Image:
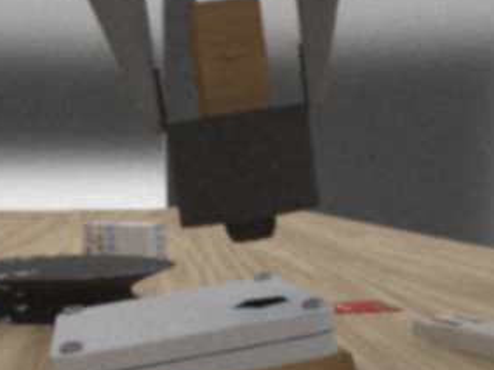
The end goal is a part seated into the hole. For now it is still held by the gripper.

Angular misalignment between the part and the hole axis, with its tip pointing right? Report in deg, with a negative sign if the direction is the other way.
0
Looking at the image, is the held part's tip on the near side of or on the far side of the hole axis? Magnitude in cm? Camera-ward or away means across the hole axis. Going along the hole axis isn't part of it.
Can't tell exactly from this view: somewhere between 0.50 cm to the near side and 0.70 cm to the far side. A closer look or another angle would help.
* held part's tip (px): (253, 239)
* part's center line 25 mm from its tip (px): (240, 148)
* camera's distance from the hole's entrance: 22.9 cm
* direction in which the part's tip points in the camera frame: [0.15, 0.96, 0.24]
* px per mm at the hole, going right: 3.5
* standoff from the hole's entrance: 1.79 cm
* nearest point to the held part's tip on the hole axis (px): (253, 239)
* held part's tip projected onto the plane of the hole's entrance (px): (262, 302)
